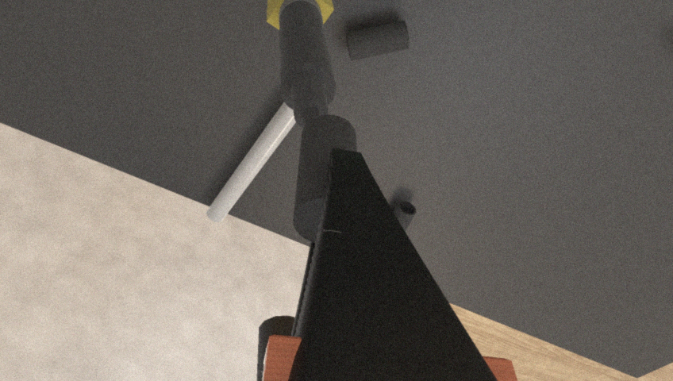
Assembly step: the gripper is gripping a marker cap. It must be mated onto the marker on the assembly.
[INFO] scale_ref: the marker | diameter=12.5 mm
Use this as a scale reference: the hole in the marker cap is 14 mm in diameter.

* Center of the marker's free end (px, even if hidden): (313, 133)
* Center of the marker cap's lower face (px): (328, 137)
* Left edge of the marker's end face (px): (307, 134)
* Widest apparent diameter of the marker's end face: 12 px
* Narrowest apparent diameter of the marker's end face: 10 px
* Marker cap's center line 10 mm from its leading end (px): (328, 157)
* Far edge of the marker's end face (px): (313, 138)
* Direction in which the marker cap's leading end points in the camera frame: [0.00, -0.68, 0.73]
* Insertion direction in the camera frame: [-0.10, -0.67, 0.74]
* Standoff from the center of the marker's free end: 0.0014 m
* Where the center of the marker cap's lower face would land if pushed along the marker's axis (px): (328, 134)
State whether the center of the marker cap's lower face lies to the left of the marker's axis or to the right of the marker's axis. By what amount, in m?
0.0047 m right
